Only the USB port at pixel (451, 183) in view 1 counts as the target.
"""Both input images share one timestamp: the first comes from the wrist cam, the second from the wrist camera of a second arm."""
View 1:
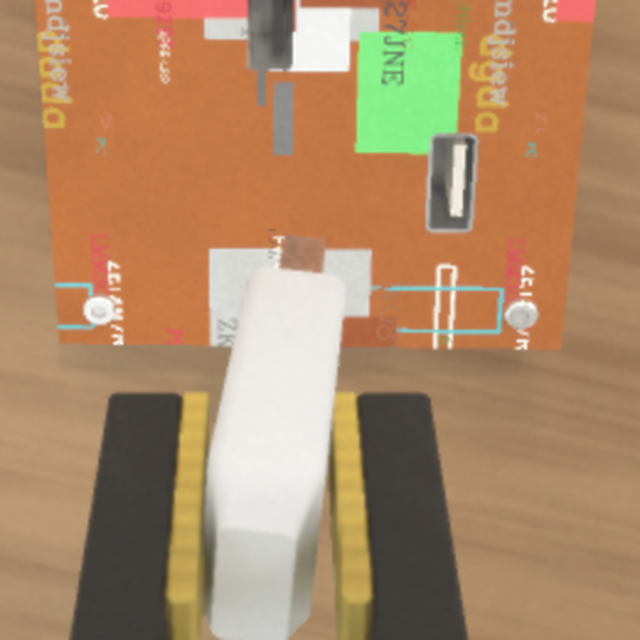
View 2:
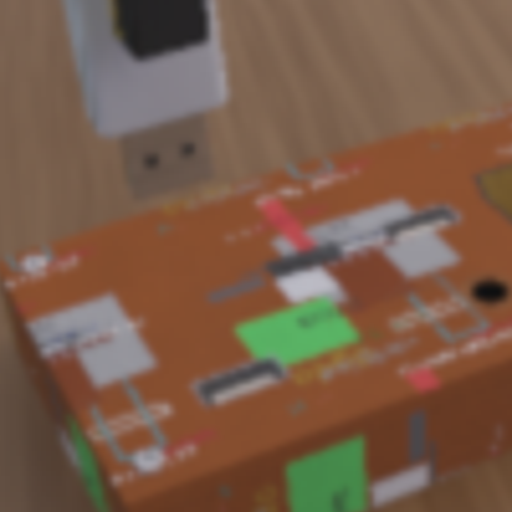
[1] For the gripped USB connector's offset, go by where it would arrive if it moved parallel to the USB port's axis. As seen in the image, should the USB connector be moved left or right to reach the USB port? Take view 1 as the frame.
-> Right

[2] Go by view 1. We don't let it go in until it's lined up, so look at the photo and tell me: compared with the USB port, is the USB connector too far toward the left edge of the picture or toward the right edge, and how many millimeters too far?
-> Toward the left edge, 18.0 mm

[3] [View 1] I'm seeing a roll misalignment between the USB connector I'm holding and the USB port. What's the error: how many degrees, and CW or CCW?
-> 4° CW

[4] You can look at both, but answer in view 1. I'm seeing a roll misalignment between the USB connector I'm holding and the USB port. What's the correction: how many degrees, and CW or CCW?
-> 4° CCW

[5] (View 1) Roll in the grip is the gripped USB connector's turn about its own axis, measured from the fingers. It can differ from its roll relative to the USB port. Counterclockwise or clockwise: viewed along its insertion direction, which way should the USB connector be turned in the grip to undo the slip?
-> It should be turned counterclockwise in the grip.

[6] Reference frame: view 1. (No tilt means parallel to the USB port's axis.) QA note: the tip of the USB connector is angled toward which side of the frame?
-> Right

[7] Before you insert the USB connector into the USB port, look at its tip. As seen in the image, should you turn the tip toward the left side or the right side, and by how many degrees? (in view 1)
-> The left side, 5 degrees

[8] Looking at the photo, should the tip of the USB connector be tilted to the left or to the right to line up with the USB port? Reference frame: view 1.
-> To the left.
